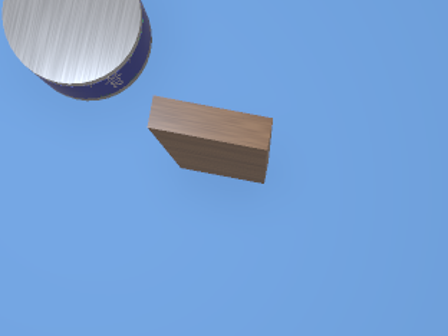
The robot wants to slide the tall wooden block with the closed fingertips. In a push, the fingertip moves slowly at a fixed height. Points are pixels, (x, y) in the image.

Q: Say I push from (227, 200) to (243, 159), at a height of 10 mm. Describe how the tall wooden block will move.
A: It slides, and turns counterclockwise by about 25° (seen from above).
